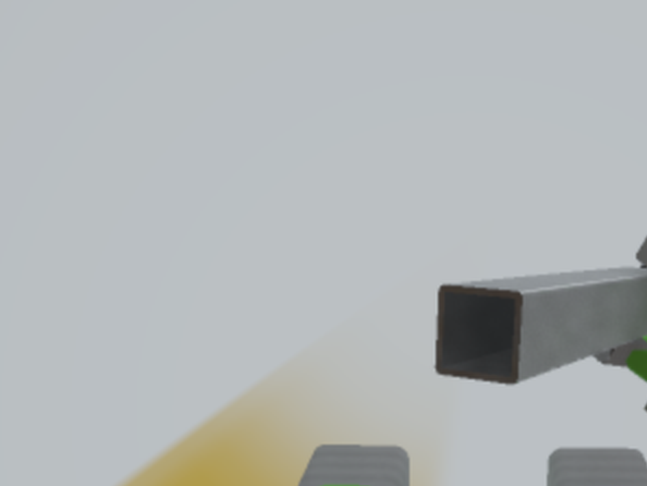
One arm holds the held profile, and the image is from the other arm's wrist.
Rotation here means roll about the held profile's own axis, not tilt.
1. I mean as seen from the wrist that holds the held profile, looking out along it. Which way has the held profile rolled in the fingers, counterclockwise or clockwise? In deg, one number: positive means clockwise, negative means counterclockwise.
27

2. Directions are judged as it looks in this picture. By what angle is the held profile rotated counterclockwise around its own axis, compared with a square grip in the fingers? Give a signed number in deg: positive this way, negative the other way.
27
